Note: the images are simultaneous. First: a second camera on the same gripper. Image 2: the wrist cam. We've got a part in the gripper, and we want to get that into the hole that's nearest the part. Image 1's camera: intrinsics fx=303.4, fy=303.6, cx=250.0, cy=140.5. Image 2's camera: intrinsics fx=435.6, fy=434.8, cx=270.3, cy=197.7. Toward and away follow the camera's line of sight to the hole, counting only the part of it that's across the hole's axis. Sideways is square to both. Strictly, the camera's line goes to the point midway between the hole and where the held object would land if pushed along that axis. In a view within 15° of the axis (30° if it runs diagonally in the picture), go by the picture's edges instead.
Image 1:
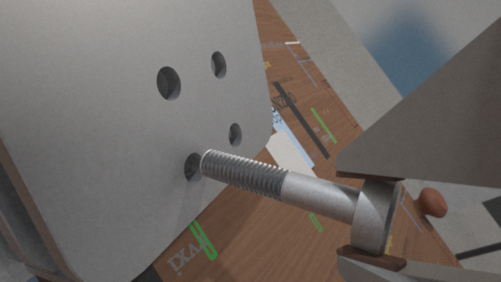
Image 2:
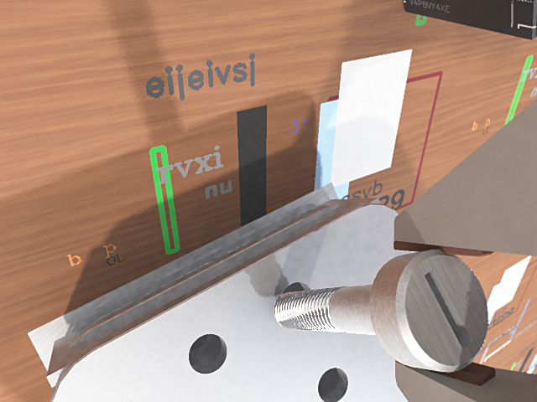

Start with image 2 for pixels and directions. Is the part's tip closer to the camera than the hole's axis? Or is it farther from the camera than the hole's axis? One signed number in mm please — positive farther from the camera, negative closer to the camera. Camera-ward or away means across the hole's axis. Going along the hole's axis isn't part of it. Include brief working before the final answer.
Image 2: tip at [289, 310], hole at [297, 300]
Image 1: tip at [208, 162], hole at [194, 168]
Let g be the gap along the axis, d the offset away from image 2's camera, and s the offset downward in image 2
s ≈ 3.4 mm
In image 2 it looks -1.1 mm out along the axis: 0.49 g + 0.87 d - 0.02 s = -1.1
In image 1 it looks 4.6 mm out along the axis: 0.78 g - 0.58 d + 0.24 s = 4.6
Solving: g = 2.8 mm, d = -2.8 mm
So: -2.8
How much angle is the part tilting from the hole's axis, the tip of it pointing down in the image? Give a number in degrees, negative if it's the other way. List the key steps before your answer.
Tip at [289, 310]
50 mm back along its center line: [412, 309]
If it were straight, that would be at [414, 374]
The difference has a component of 57.9 px up in the image
At about 5.85 px/mm, that's 57.9 / 5.85 = 9.9 mm
Its rear end leans asin(9.9 / 50) = 11° that way, so its tip points down in the image
So: 11
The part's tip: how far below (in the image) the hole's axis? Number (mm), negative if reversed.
3.4
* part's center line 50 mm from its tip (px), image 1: [358, 208]
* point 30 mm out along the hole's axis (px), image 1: [276, 171]
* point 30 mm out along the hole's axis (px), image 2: [357, 327]
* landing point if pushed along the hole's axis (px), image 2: [284, 307]
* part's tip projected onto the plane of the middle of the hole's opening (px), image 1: [201, 162]
